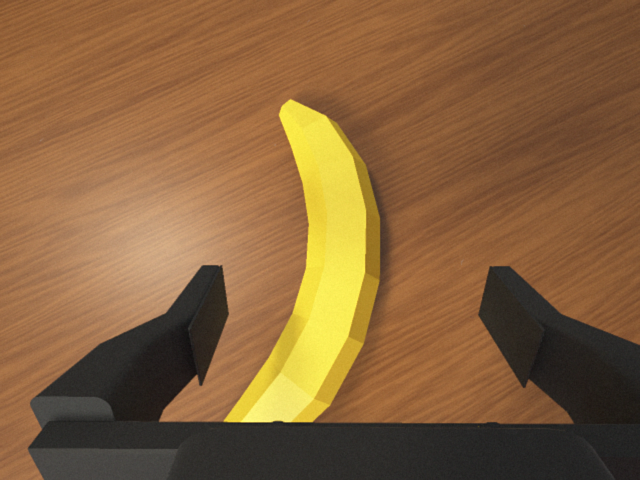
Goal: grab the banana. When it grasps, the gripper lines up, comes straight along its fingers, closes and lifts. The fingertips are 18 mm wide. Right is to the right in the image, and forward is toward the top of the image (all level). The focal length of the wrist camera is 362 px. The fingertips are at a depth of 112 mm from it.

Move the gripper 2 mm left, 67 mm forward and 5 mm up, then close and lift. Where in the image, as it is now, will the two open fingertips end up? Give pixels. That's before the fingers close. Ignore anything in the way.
(228, 92) and (462, 92)

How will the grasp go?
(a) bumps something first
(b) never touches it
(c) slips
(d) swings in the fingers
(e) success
b

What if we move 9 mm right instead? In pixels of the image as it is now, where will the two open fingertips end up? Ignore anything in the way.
(255, 289) and (512, 290)

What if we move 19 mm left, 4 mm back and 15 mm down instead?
(183, 306) and (412, 307)

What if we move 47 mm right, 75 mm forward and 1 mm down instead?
(368, 82) and (590, 82)

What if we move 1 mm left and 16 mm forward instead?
(226, 241) and (475, 241)
